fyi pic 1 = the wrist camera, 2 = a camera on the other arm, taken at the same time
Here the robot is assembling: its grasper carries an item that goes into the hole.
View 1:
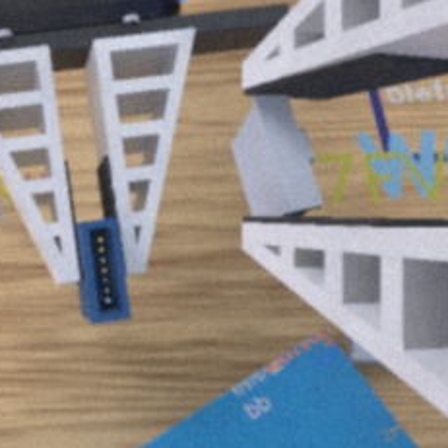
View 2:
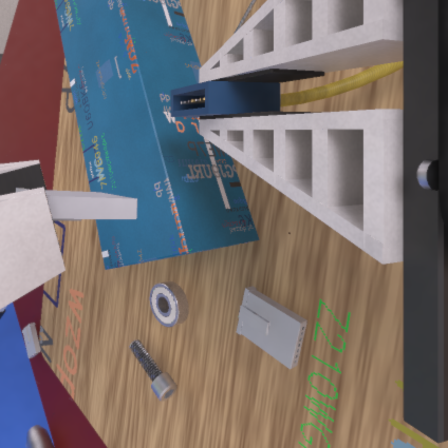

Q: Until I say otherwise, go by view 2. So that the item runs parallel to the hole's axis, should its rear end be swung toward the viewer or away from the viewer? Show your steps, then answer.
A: If it were straight, the item would be seen about 73° from end-on
It's seen about 60° from end-on
Its rear end leans 73 - 60 = 13° toward the viewer, so its leading end points away from the viewer
Final answer: away
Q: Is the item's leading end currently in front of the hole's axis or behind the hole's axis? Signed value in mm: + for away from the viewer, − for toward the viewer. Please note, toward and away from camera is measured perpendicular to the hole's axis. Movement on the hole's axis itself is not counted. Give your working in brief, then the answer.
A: Leading end at (117,204), hole at (187,100)
Gap along the axis ≈ 28.2 mm
Pushed straight in, it lands at (211,200)
Its miss has a component of 21.2 px toward the viewer
Scale that way ≈ 1.67 px/mm
Offset = 21.2 / 1.67 = 12.7 mm
Final answer: -12.7
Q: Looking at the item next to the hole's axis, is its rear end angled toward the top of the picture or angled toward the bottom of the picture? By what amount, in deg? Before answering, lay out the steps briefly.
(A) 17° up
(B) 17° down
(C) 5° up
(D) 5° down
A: Leading end at (117,204)
10 mm back along its center line: (83,203)
If it were straight, that would be at (81,206)
The difference has a component of 3.5 px toward the top of the picture
At about 3.82 px/mm, that's 3.5 / 3.82 = 0.9 mm
Its rear end leans asin(0.9 / 10) = 5° that way, so its leading end points toward the bottom of the picture
Final answer: C
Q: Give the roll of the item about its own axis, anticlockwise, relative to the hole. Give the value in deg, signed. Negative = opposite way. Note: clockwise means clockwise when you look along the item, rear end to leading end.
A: 4
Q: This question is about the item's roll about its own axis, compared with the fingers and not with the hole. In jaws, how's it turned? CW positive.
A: -13°
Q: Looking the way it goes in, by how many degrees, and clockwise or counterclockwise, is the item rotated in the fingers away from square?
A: It's rotated 13° counterclockwise away from square.
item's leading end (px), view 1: (256,188)
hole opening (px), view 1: (105,270)
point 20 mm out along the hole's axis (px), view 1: (118,272)
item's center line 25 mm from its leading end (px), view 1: (287,149)
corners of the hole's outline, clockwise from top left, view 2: (173,95), (205,88), (205,107), (173,111)
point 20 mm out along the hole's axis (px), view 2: (128,99)
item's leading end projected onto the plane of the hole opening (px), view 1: (215,198)
